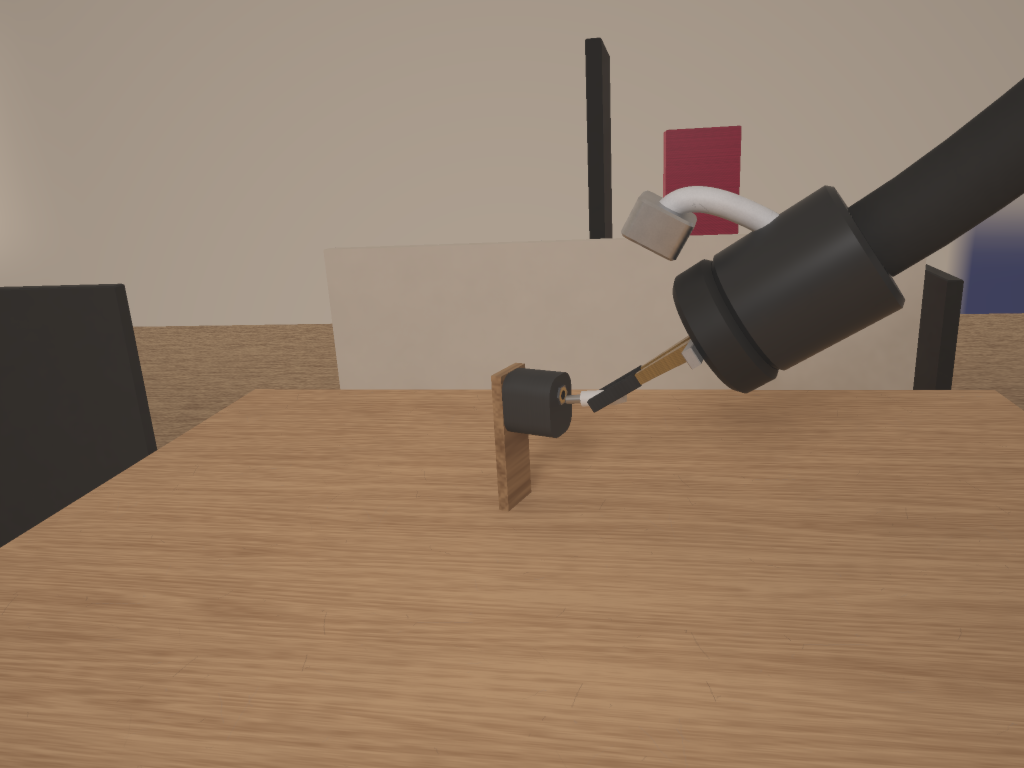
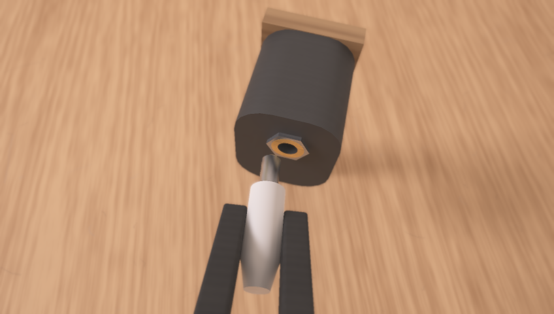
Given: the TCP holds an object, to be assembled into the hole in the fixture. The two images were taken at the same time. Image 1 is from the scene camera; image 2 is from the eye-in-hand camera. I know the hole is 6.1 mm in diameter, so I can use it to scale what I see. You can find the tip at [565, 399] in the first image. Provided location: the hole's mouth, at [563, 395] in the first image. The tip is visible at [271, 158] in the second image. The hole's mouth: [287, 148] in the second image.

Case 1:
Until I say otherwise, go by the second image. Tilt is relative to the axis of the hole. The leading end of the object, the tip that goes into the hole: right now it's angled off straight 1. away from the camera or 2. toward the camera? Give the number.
1

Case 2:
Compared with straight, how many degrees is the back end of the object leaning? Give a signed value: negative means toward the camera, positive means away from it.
-7°

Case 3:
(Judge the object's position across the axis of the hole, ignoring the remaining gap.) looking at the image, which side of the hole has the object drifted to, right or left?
left

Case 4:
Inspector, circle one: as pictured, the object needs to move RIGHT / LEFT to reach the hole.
Right

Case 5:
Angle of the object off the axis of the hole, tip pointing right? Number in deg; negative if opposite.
-7

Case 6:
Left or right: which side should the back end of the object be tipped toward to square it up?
Left

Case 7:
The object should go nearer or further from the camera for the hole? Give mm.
Nearer, 2 mm.
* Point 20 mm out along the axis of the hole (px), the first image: [592, 398]
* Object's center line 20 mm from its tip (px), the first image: [596, 398]
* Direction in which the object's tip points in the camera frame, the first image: [-0.92, 0.05, 0.39]
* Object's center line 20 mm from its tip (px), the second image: [264, 219]
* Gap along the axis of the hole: 0.4 cm
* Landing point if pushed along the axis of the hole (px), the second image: [274, 148]
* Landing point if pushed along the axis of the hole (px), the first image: [560, 399]

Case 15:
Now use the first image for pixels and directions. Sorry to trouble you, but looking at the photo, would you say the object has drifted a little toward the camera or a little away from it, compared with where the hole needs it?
toward

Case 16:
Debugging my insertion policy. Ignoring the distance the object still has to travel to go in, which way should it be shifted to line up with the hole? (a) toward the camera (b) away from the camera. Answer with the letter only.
b
